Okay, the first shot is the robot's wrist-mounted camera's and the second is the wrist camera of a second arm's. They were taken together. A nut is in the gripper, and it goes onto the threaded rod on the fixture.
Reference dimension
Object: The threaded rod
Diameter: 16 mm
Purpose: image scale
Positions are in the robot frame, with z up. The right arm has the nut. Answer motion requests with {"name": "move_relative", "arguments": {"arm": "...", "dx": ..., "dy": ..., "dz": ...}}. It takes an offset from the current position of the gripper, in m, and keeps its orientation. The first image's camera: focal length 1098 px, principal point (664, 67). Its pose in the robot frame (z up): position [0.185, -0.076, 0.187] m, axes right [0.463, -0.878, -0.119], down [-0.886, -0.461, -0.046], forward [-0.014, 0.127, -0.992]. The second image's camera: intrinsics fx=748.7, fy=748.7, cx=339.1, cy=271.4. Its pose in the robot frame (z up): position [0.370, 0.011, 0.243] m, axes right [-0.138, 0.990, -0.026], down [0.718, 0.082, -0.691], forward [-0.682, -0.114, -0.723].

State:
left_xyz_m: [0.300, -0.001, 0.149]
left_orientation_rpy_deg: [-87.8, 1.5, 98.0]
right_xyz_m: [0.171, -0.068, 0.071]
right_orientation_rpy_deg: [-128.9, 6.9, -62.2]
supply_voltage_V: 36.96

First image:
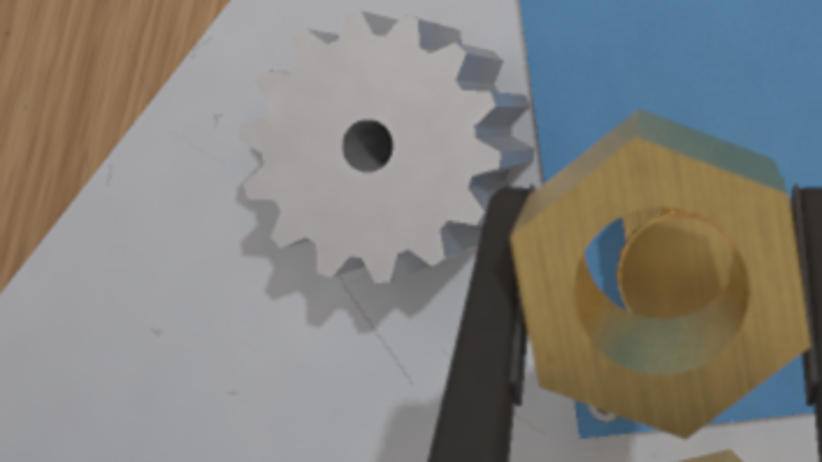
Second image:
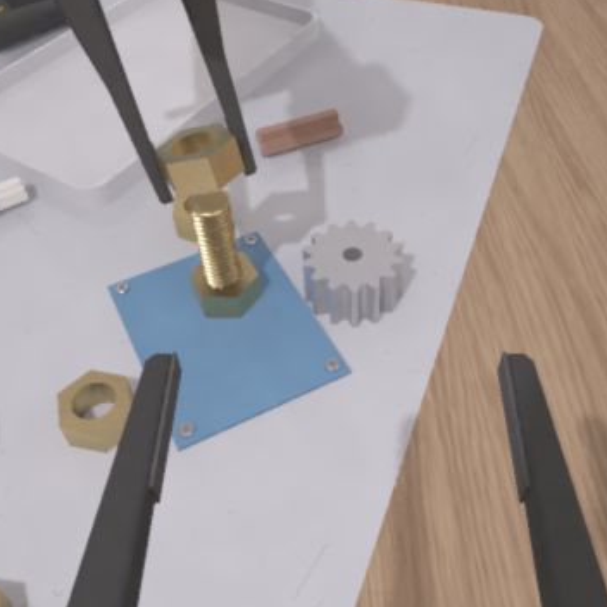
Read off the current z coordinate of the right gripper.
0.071 m
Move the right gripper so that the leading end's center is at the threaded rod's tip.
{"name": "move_relative", "arguments": {"arm": "right", "dx": -0.005, "dy": -0.003, "dz": -0.017}}
